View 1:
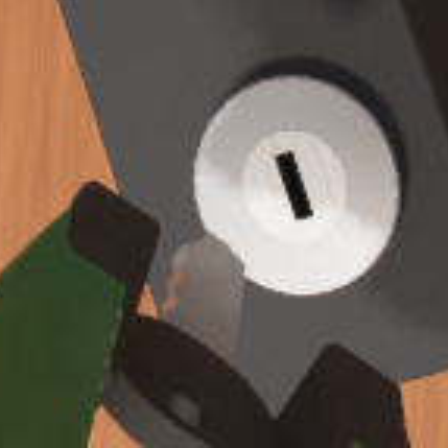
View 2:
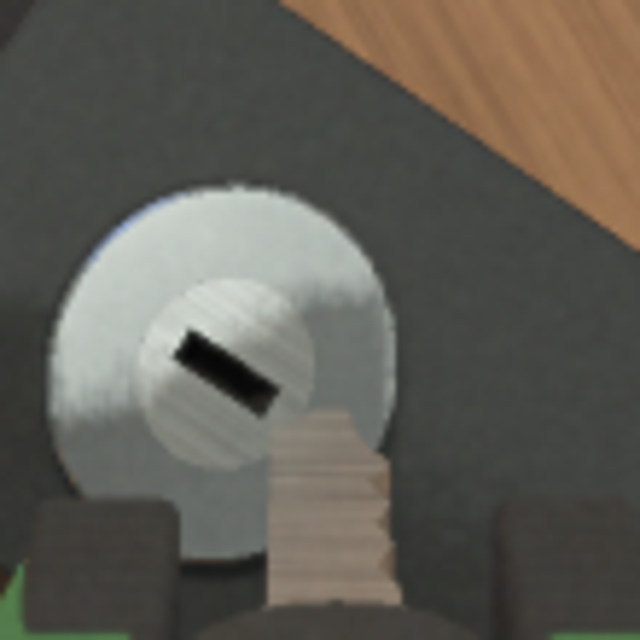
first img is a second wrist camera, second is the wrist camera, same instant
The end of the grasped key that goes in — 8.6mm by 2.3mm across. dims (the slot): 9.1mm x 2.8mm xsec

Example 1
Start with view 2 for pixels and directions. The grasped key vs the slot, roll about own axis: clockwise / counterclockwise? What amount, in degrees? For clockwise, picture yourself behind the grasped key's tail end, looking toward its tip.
Counterclockwise, 35 degrees
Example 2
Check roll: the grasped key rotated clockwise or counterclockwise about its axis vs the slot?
Counterclockwise
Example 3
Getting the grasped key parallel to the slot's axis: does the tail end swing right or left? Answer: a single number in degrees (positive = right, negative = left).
15
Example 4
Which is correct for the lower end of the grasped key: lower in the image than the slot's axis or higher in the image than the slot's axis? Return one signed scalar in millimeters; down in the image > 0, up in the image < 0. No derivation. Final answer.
-2
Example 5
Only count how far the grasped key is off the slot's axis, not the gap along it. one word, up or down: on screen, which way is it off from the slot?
up
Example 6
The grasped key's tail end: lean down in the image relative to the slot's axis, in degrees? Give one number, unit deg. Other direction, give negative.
7
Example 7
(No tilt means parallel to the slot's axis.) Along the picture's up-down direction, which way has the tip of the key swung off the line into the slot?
Upward
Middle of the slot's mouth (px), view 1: (294, 185)
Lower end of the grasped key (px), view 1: (211, 244)
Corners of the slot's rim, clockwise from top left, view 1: (273, 155), (292, 149), (314, 216), (296, 222)
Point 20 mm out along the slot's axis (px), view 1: (247, 225)
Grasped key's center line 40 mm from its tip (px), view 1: (183, 391)
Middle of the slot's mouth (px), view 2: (226, 373)
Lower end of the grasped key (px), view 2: (331, 427)
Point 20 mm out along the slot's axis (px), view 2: (289, 438)
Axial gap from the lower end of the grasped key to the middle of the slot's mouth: 26 mm
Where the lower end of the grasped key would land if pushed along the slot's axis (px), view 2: (245, 343)
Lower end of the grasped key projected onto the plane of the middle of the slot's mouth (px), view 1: (276, 191)
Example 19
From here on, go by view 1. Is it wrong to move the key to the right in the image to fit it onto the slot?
No
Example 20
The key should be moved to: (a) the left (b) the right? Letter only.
b
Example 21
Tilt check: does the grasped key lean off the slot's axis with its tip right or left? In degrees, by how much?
Left, 16 degrees
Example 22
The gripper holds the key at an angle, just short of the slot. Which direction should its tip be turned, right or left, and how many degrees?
Right, 16 degrees
